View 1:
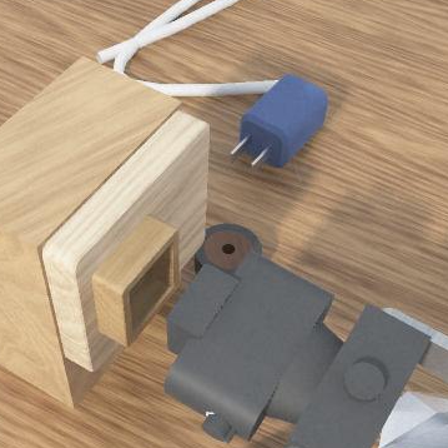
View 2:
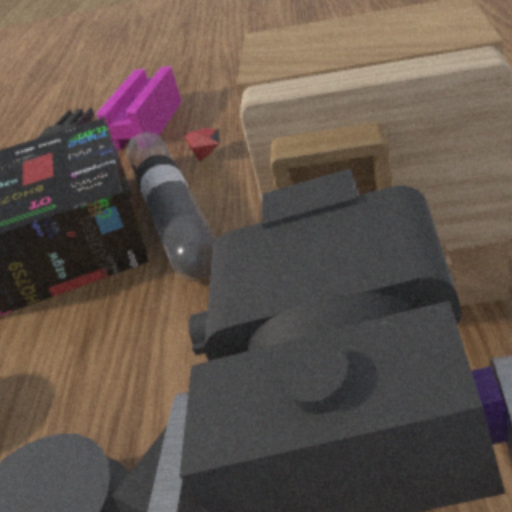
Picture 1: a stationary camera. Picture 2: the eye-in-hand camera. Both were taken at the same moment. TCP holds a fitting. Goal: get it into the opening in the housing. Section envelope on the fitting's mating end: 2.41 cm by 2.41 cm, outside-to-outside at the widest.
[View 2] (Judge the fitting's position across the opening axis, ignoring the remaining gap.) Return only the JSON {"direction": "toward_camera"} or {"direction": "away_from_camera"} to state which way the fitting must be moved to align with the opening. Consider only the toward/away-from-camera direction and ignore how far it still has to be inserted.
{"direction": "away_from_camera"}

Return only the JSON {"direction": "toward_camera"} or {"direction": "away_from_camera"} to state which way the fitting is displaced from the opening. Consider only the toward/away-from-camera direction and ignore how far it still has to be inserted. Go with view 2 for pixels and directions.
{"direction": "toward_camera"}

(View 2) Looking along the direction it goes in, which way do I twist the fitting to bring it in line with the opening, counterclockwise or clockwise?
Twist it 8° clockwise.

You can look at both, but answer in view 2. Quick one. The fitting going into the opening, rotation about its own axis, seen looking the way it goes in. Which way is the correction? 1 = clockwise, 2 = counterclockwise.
1

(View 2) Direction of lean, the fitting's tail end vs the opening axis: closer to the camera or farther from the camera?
Farther

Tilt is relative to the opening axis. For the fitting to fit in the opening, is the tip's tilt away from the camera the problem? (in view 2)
No

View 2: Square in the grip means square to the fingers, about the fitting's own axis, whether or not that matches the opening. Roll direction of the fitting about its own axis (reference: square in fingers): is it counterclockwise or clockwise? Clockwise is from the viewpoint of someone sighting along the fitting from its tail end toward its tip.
Counterclockwise

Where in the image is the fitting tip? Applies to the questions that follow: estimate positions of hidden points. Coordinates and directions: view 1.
[185, 306]

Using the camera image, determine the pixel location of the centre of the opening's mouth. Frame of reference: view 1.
[152, 289]

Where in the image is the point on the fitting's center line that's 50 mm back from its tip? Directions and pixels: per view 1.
[316, 380]

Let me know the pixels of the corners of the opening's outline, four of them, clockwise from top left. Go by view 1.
[171, 244], [172, 287], [134, 333], [130, 291]

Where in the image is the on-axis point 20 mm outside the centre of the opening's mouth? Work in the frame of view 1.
[200, 315]

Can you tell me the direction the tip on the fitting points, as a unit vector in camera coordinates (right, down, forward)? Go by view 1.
[-0.86, -0.49, 0.17]

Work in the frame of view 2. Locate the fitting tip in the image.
[318, 213]

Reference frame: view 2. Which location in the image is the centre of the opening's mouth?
[336, 199]

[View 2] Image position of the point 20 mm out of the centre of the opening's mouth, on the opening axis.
[341, 241]

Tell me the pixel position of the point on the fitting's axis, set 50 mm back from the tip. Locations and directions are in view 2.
[335, 367]

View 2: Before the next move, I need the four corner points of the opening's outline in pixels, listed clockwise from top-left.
[288, 171], [372, 158], [382, 225], [303, 237]

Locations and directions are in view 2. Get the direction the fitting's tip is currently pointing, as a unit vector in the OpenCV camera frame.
[-0.05, -0.56, 0.83]

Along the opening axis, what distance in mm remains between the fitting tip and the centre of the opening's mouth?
16.6 mm

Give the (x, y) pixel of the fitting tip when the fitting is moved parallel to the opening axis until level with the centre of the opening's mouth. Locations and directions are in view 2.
[316, 179]

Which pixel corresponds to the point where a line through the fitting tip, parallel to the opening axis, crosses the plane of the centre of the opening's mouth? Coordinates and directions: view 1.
[144, 284]

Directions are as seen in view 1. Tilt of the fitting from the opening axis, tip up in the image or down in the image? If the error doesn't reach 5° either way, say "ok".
ok

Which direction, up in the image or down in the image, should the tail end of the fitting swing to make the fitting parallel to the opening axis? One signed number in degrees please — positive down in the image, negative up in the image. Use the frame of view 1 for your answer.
-1
